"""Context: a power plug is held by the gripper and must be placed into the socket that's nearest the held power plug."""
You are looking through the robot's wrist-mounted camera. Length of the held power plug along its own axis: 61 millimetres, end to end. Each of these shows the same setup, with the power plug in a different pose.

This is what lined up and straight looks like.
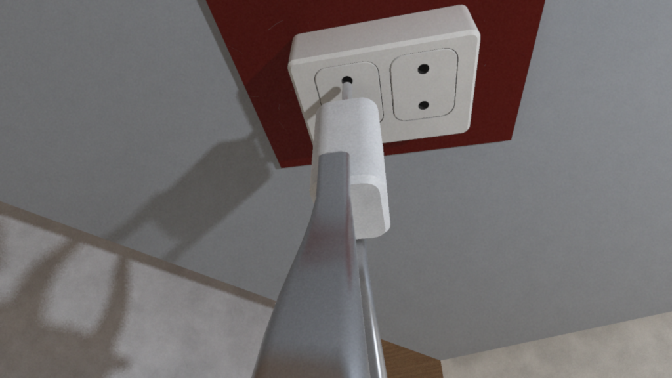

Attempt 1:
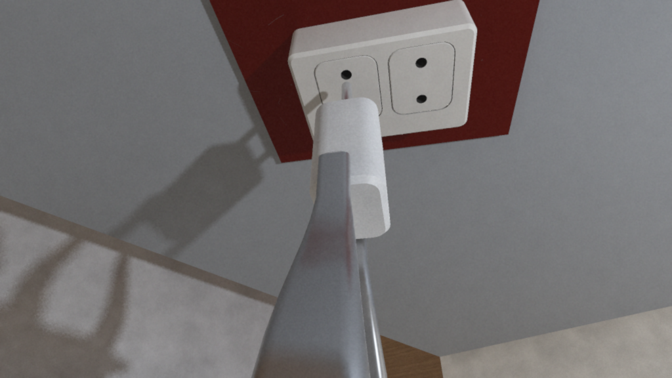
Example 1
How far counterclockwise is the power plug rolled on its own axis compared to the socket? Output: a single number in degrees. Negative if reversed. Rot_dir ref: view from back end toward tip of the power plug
0.0

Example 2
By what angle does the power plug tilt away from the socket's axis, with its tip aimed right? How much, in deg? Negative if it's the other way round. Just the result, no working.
-0.1

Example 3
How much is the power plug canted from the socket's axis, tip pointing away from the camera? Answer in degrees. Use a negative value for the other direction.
-0.1

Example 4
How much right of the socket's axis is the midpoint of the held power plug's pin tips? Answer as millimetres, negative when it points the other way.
0.2
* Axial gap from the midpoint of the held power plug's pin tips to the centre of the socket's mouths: 8.1 mm

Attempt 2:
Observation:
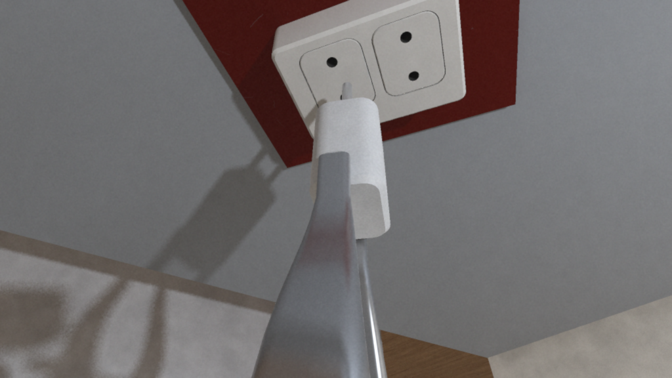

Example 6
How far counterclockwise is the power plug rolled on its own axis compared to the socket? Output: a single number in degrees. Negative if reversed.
-7.9

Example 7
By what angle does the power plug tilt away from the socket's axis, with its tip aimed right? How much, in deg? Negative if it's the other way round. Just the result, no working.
3.3

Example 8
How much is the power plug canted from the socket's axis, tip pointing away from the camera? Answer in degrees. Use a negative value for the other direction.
-2.2

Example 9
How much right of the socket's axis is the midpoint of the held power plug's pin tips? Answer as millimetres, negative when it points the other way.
4.3
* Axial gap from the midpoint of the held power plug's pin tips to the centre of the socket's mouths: 9.4 mm
